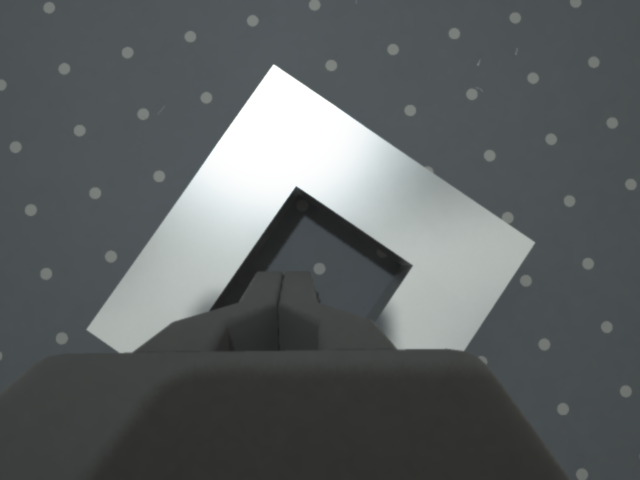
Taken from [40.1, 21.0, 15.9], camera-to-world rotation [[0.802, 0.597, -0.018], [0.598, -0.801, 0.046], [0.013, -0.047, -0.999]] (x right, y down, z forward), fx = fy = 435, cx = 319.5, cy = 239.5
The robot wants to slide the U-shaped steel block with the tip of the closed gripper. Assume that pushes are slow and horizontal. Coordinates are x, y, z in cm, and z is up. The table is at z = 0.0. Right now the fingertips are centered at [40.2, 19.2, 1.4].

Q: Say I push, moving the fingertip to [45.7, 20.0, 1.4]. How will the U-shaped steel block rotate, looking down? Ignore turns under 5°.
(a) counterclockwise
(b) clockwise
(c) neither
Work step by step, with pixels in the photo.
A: The push goes from [284, 305] to [432, 386].
In the photo, it goes mostly right.
The center of mass is at [324, 267].
The push's line passes below the center of mass.
Pushing right, below the center of mass, turns it counterclockwise.
Answer: a

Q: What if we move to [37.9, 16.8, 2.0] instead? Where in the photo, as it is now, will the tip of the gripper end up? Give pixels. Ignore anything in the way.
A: [178, 325]

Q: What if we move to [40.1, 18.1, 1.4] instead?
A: [263, 331]
